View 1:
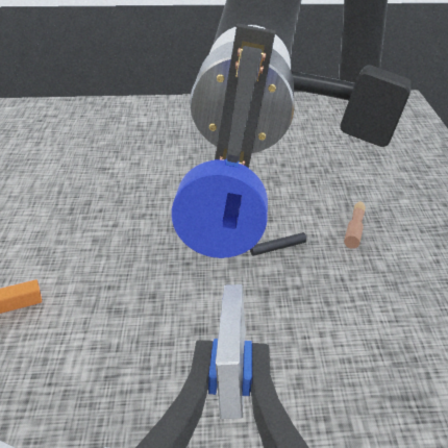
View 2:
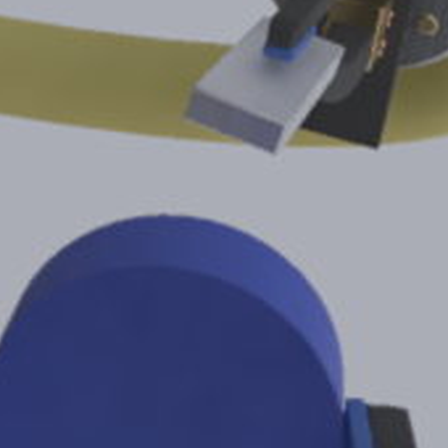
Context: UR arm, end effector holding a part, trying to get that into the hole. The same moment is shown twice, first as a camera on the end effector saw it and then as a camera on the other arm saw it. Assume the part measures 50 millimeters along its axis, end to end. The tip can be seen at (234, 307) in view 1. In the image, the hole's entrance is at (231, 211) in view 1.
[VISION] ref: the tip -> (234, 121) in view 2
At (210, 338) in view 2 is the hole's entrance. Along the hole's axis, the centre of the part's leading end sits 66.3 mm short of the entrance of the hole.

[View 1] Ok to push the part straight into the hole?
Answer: No. Tilt the part's back end 11 degrees to the far side, pivoting on its tip. Twist it 14 degrees clockwise, as seen from its back end. Move the part 5.9 mm left and 2.6 mm to the near side. Then push it straight in.

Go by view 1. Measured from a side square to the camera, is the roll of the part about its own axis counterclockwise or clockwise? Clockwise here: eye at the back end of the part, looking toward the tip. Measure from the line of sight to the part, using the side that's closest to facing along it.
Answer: counterclockwise

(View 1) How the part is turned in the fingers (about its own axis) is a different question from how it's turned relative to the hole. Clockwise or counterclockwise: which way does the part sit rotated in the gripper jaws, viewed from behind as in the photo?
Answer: Counterclockwise

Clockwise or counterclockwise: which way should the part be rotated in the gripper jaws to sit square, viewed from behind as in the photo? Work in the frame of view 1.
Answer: Clockwise
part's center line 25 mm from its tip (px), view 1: (232, 343)
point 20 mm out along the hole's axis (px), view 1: (228, 233)
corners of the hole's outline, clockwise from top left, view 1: (227, 192), (242, 195), (235, 229), (221, 227)
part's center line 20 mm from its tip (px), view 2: (263, 88)
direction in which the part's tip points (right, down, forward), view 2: [-0.26, 0.24, -0.94]
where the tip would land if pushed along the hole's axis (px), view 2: (195, 292)
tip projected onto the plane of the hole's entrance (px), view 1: (244, 218)
